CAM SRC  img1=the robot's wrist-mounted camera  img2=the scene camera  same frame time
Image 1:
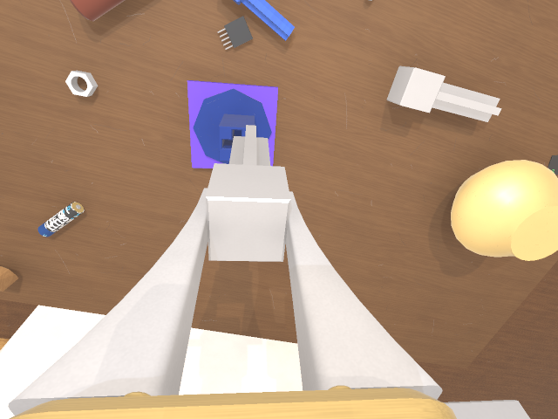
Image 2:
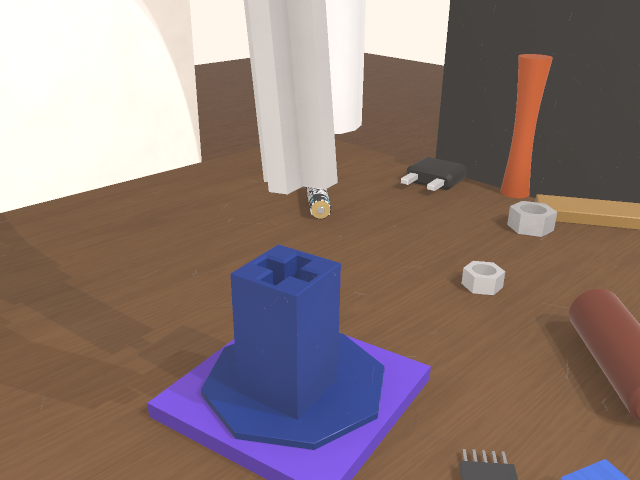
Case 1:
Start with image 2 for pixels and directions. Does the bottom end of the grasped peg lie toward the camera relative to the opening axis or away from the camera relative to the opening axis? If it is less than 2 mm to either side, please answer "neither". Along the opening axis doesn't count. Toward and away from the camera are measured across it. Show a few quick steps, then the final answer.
Image 2: tip at x=300, y=182, opening at x=286, y=267
Image 1: tip at x=250, y=141, opening at x=236, y=144
Let g be the gap along the axis, d the offset away from image 2's camera, and s the offset to the right in image 2
s ≈ 4.8 mm
In image 2 it looks 26.4 mm out along the axis: 0.88 g + 0.47 d - 0.01 s = 26.4
In image 1 it looks 9.0 mm across the axis (right is positive): -0.73 d - 0.69 s = 9.0
Solving: g = 39.1 mm, d = -16.9 mm
Answer: toward

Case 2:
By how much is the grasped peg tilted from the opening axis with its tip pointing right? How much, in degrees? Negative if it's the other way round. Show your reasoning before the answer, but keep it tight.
Tip at x=300, y=182
50 mm back along its center line: x=284, y=10
If it were straight, that would be at x=299, y=11
The difference has a component of 14.6 px left
At about 3.6 px/mm, that's 14.6 / 3.6 = 4.1 mm
Its tail end leans asin(4.1 / 50) = 5° that way, so its tip points right
Answer: 5

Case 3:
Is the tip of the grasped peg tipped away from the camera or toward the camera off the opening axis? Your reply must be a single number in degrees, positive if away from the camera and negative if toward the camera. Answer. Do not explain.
-4
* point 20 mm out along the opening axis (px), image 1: x=235, y=152
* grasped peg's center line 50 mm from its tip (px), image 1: x=249, y=174
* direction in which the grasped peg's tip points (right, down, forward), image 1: [-0.07, -0.54, 0.84]
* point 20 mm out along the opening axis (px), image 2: x=285, y=216
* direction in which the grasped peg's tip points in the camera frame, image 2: [0.07, 0.93, 0.37]
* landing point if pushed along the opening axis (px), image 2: x=300, y=291
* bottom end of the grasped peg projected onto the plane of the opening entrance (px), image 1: x=250, y=128

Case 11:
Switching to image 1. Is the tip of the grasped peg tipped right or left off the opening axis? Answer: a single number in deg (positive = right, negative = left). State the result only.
1
